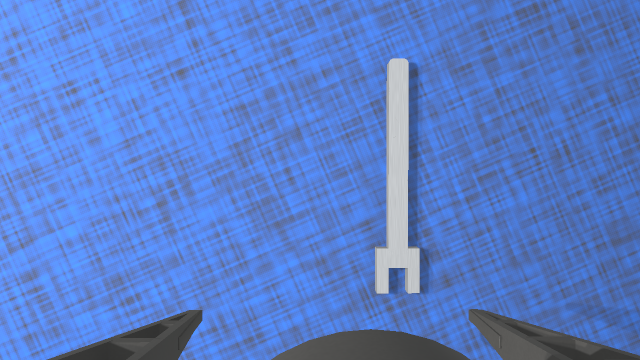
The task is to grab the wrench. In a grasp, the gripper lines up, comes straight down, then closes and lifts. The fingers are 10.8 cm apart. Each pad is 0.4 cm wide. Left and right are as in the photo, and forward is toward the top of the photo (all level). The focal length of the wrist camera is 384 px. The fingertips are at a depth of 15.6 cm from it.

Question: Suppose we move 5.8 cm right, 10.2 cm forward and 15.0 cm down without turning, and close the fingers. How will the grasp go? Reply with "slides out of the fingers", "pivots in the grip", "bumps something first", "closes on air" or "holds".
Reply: holds

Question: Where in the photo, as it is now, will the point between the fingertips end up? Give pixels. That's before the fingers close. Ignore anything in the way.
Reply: (397, 117)

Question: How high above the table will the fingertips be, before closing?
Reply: 0.6 cm
